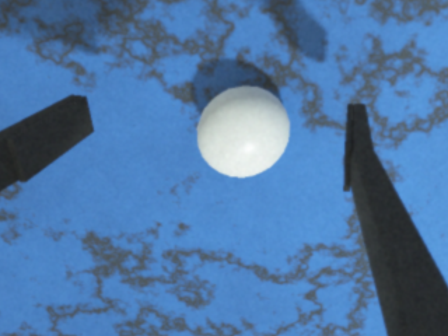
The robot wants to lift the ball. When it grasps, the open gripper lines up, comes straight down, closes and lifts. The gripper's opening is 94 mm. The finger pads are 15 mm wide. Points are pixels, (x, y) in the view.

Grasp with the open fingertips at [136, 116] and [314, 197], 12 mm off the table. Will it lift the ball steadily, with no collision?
No.
